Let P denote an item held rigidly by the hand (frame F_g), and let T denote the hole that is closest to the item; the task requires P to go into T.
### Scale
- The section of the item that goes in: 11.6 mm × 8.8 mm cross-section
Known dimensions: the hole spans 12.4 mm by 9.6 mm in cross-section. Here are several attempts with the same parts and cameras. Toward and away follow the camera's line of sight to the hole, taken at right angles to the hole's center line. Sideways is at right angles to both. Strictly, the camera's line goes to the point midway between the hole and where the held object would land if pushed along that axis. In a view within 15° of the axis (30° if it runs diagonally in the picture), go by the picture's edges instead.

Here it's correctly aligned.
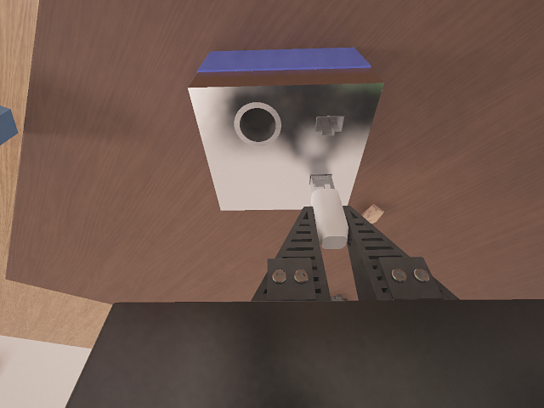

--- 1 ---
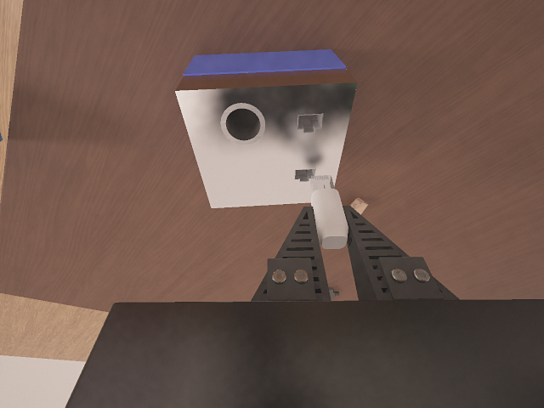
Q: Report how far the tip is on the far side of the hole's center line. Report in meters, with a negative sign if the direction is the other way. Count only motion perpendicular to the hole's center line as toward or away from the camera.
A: -0.001
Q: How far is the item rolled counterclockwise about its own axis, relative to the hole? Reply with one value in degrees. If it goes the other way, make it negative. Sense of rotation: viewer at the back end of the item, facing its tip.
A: 1
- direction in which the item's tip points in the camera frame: [0.00, -0.72, 0.69]

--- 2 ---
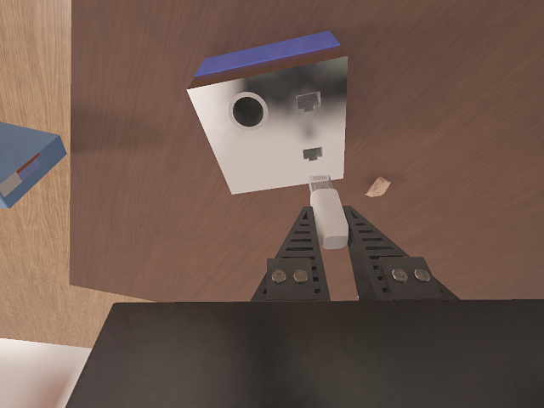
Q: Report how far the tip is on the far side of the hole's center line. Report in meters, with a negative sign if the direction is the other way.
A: 0.002
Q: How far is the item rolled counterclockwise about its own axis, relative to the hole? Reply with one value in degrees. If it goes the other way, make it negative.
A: -7
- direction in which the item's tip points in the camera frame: [-0.03, -0.72, 0.70]

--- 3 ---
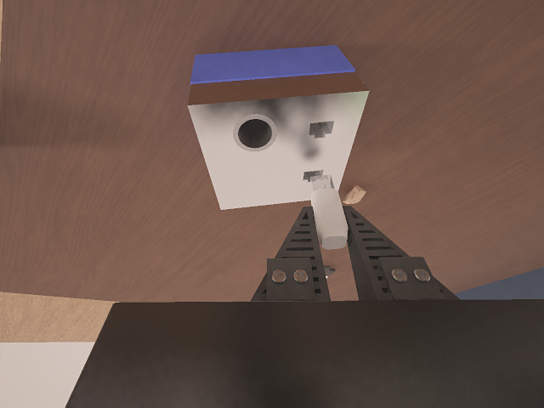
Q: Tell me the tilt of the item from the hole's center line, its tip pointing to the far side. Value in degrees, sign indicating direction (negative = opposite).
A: 8
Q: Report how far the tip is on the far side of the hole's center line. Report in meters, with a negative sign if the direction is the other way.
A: -0.007
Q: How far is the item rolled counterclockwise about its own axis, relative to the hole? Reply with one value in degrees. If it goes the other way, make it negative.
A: 6
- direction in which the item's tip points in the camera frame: [0.00, -0.72, 0.69]

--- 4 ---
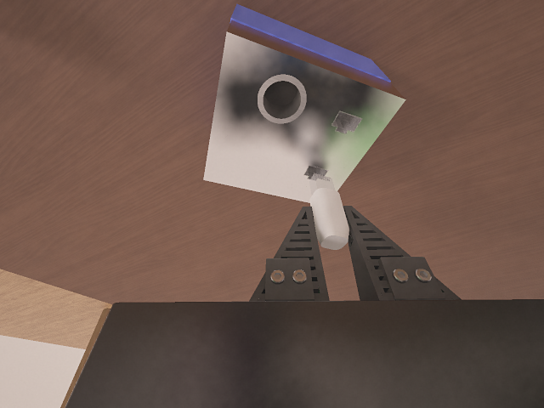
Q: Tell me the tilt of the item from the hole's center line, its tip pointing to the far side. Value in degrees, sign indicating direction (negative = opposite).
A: 2
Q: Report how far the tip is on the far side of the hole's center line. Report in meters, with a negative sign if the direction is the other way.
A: 0.001
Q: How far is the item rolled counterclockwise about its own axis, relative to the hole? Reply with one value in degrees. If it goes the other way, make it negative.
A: -1
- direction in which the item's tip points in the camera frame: [0.00, -0.72, 0.69]

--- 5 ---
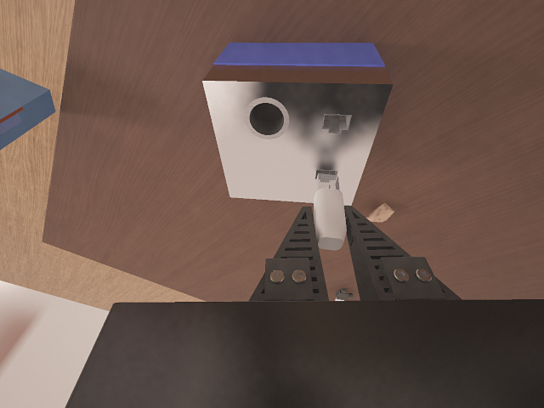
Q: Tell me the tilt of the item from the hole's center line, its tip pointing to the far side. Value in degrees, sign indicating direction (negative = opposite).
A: 0
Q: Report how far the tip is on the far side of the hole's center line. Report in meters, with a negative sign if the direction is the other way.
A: -0.002
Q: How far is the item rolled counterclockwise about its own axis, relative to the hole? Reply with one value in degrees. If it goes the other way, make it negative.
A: -4
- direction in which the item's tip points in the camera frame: [0.12, -0.75, 0.65]

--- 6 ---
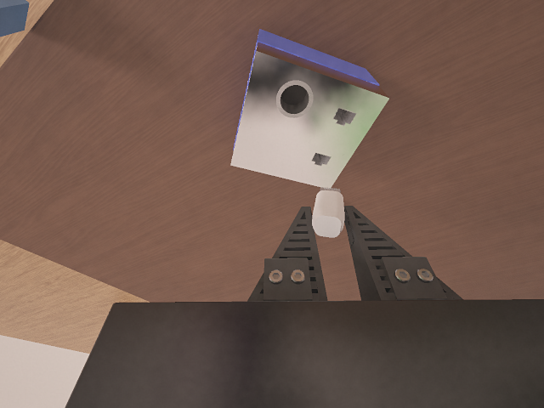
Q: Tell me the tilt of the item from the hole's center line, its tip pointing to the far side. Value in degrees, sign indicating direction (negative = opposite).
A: 26
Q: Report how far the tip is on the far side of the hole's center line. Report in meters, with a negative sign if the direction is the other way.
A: -0.005
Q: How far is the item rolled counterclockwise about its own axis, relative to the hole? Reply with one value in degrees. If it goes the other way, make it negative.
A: 19
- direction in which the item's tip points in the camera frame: [0.24, -0.38, 0.89]
